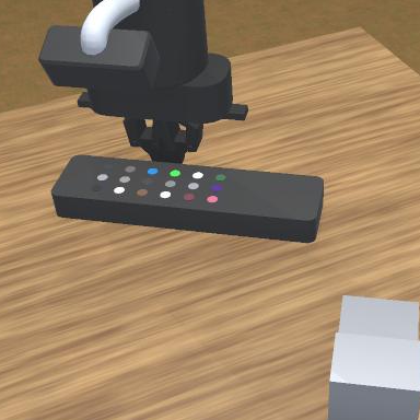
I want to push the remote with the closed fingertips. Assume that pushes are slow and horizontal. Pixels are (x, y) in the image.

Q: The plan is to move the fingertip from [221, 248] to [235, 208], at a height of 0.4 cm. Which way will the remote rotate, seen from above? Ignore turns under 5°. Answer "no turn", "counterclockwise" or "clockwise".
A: counterclockwise
